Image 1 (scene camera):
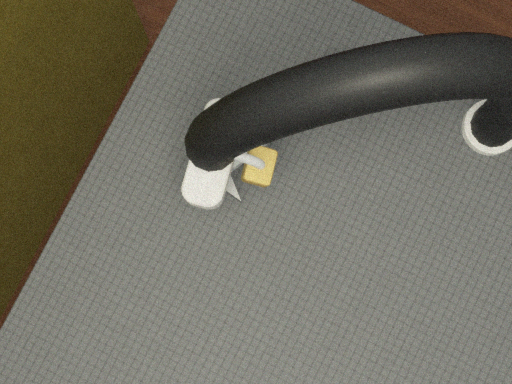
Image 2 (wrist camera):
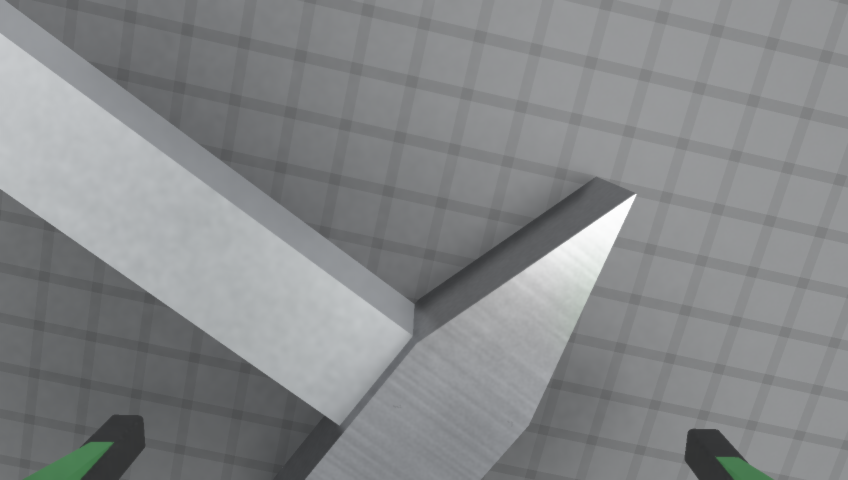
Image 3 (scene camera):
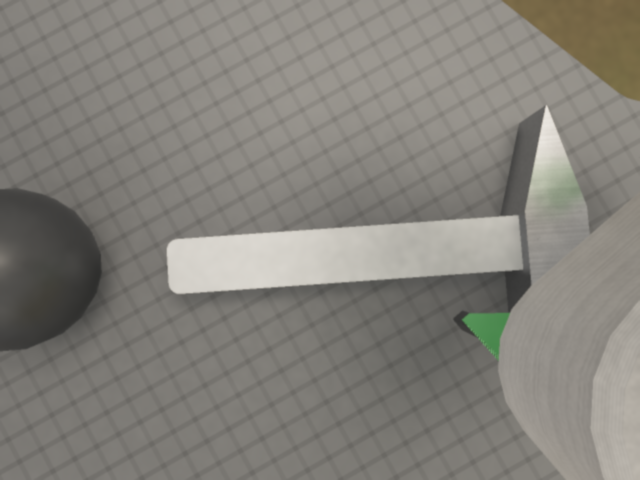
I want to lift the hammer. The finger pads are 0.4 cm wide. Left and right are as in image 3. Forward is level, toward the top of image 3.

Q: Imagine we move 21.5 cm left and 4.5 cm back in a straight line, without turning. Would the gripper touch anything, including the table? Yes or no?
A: No
